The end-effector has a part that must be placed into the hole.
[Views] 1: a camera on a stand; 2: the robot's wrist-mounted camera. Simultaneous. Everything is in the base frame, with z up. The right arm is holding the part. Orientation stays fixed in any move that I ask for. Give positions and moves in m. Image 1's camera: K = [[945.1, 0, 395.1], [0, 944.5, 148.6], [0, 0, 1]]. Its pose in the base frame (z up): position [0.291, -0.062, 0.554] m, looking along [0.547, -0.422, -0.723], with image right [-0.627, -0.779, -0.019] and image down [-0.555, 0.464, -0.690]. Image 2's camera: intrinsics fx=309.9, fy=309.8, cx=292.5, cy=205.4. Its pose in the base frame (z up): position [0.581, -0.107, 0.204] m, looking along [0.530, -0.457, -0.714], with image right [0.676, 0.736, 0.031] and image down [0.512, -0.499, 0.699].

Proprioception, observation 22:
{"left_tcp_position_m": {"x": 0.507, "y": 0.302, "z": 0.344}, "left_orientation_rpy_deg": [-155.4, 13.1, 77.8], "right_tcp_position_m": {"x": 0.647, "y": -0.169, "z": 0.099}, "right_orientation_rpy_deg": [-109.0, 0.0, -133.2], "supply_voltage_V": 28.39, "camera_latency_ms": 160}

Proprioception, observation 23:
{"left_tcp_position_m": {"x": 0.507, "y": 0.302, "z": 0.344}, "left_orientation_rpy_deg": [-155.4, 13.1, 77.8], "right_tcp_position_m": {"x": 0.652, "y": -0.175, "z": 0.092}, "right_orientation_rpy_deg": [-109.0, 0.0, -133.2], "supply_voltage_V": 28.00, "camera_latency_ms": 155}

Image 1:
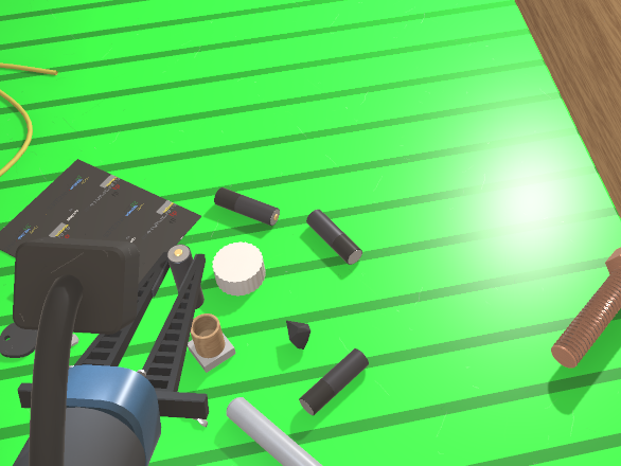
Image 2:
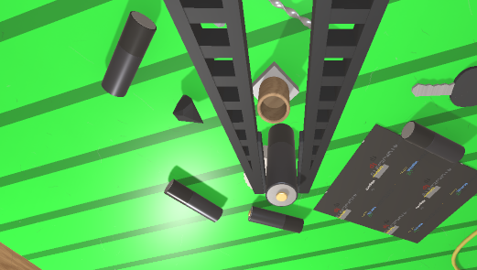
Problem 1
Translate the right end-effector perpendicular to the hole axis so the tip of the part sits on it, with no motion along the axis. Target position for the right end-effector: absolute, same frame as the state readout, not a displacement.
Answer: {"x": 0.646, "y": -0.176, "z": 0.092}

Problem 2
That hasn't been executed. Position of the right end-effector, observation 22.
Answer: {"x": 0.647, "y": -0.169, "z": 0.099}
